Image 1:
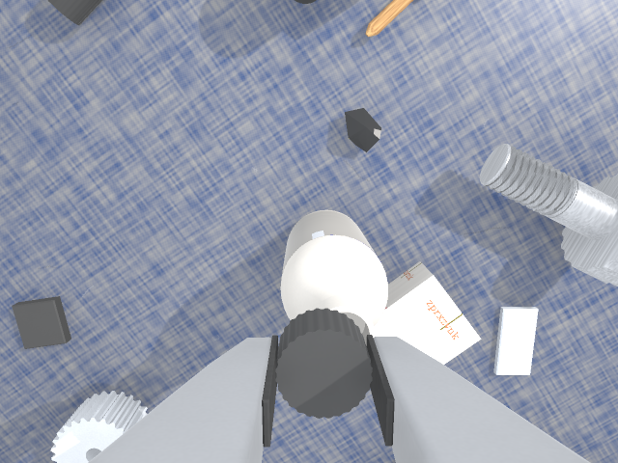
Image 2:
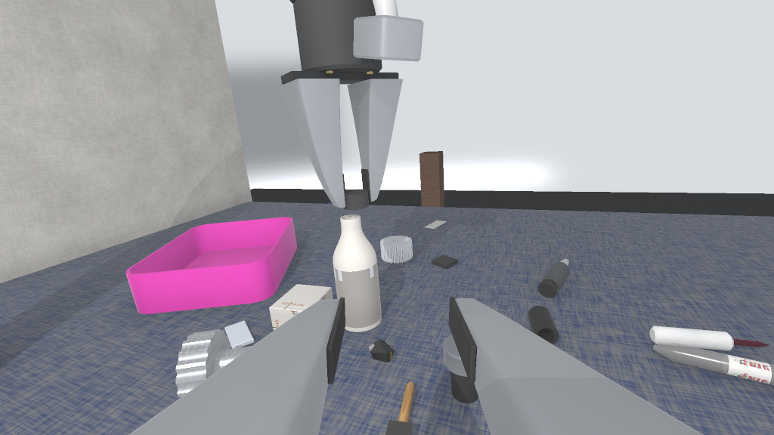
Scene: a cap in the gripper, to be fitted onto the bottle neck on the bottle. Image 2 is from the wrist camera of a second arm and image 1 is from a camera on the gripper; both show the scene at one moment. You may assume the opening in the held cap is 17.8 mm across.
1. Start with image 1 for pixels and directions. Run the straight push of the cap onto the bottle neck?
No. Shift the cap 6 mm right and 1 mm away from the camera. Then slide it straight on.
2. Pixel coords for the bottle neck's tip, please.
x=344, y=336
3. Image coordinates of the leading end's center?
x=321, y=348
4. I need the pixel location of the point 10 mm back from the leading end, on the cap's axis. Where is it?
x=323, y=368
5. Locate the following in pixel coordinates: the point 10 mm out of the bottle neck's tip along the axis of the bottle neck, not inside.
x=347, y=353
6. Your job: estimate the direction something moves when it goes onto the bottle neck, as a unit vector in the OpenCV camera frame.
[-0.01, -0.20, 0.98]
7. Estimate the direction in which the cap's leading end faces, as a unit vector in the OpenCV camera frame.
[-0.02, -0.20, 0.98]
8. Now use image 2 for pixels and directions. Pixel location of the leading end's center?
x=356, y=206
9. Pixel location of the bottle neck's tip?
x=350, y=217
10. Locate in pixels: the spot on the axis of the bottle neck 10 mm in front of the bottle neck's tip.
x=349, y=205
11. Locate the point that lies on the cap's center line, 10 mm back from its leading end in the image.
x=355, y=195
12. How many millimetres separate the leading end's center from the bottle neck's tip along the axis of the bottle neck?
8 mm
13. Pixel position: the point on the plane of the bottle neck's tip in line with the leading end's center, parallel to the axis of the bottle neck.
x=357, y=215
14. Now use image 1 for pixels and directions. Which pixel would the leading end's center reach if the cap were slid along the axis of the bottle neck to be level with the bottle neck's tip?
x=320, y=335
